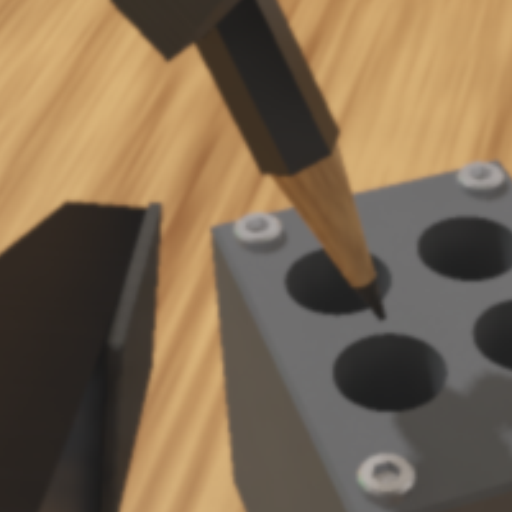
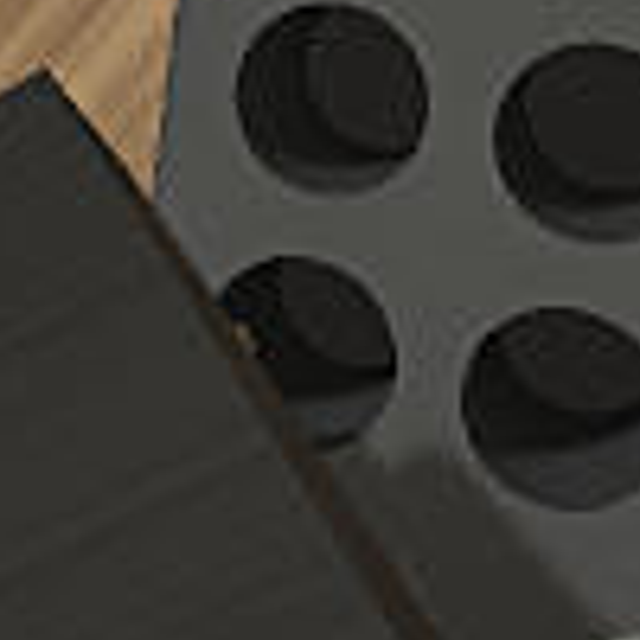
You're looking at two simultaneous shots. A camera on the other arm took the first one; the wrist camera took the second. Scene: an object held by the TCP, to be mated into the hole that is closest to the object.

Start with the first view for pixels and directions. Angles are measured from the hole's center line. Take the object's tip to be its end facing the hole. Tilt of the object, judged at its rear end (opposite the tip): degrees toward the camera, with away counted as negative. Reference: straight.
-8°
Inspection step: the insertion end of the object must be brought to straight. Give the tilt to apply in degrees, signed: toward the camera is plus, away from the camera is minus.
-8°
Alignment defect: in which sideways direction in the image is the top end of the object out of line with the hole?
Left
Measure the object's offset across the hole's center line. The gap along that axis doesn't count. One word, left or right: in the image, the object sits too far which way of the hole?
left
